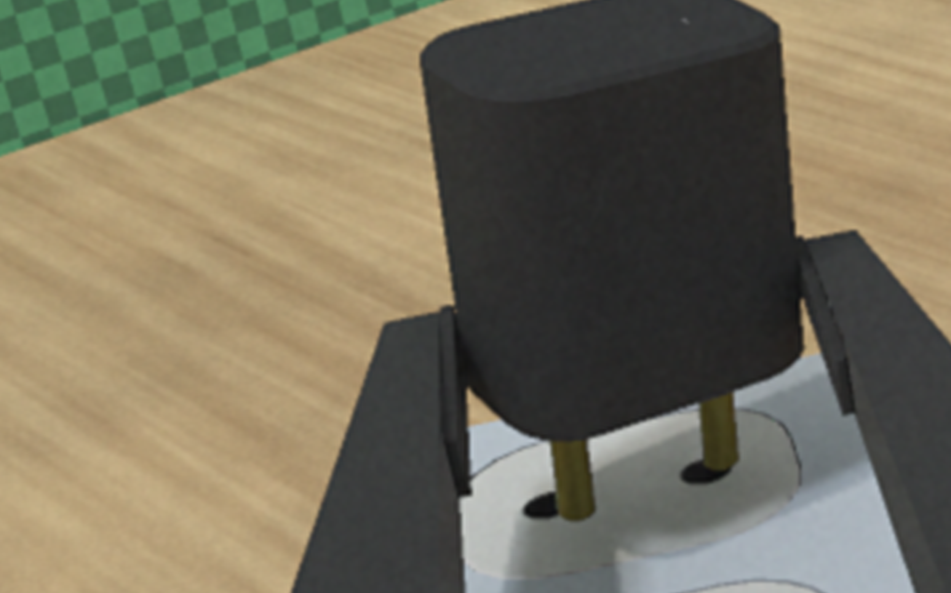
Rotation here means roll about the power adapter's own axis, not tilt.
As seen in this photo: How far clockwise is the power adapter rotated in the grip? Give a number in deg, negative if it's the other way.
-22

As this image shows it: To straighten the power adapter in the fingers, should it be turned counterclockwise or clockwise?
Clockwise
